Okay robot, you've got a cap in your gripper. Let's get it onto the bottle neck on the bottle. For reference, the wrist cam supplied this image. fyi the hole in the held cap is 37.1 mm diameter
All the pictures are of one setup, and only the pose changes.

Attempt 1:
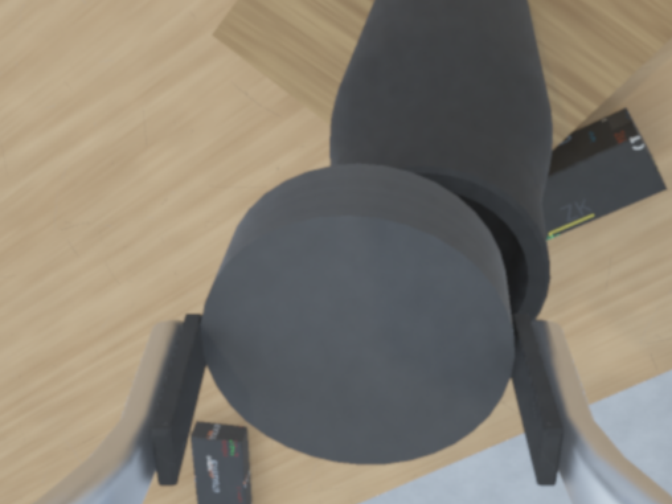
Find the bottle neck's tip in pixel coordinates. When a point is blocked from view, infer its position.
(426, 275)
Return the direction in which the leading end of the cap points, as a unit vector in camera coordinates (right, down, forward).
[0.09, -0.41, 0.91]

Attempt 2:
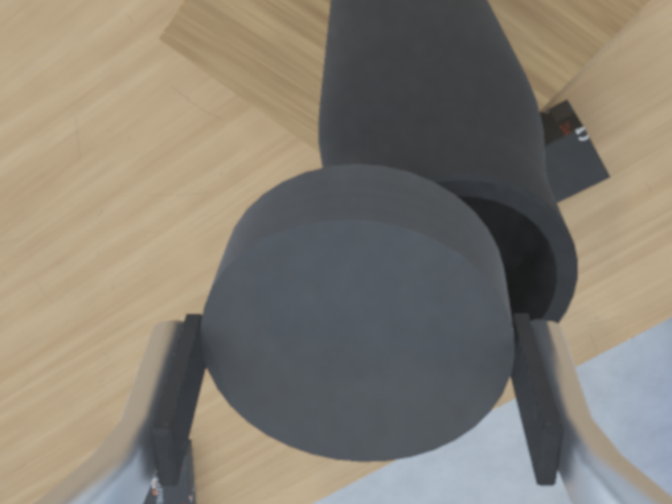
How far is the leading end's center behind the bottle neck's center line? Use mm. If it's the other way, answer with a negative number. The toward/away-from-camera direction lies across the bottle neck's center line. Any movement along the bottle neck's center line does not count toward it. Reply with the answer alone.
-3
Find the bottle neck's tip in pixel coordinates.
(456, 283)
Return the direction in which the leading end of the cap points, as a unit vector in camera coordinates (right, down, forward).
[0.07, -0.44, 0.89]

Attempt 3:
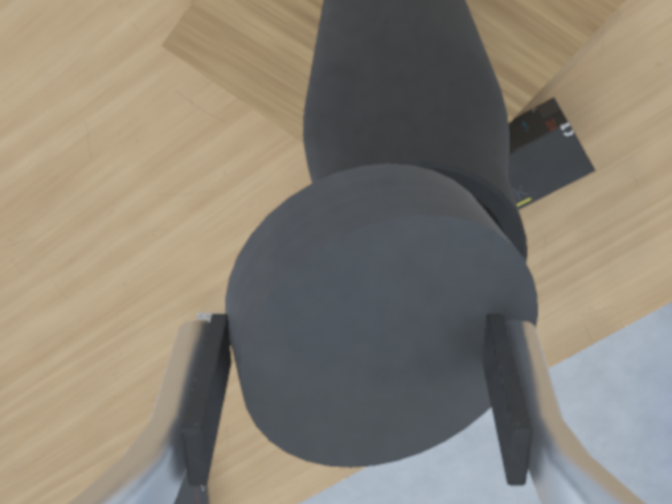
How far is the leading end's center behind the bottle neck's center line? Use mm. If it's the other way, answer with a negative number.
-6
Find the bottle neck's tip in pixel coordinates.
(418, 260)
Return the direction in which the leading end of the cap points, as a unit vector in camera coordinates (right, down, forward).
[-0.29, -0.41, 0.86]

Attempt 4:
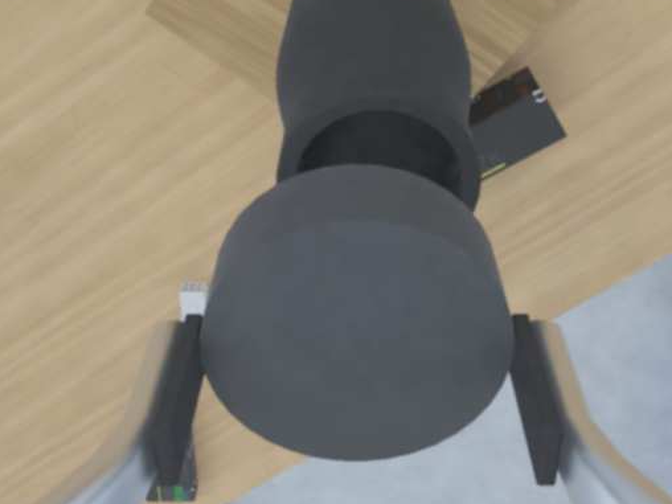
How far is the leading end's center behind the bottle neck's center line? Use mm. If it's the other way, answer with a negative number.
1
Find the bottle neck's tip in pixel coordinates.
(378, 187)
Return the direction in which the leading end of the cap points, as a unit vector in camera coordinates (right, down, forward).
[-0.01, -0.44, 0.90]

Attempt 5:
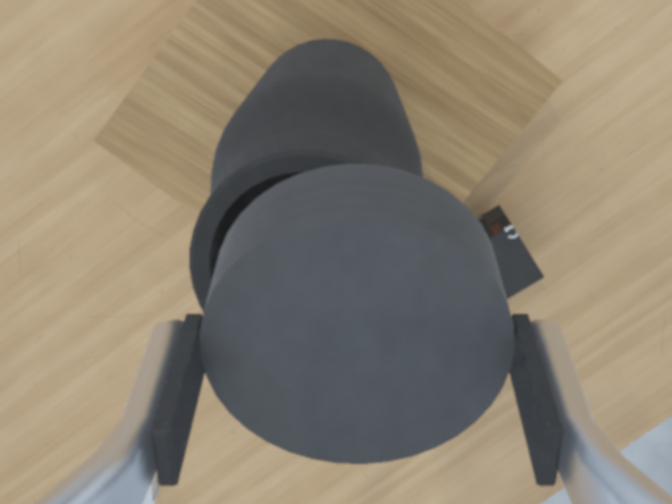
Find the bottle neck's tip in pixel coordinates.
(305, 265)
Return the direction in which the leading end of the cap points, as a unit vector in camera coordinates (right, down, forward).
[0.00, -0.42, 0.91]
